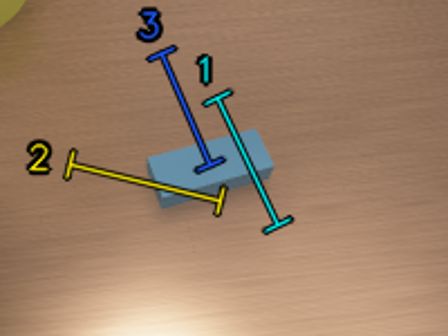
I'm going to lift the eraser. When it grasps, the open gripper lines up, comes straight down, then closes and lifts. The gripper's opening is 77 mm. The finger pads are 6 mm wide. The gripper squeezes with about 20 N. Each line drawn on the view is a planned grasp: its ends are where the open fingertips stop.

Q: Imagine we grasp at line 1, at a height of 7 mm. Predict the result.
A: It's held firmly, and lifts cleanly.
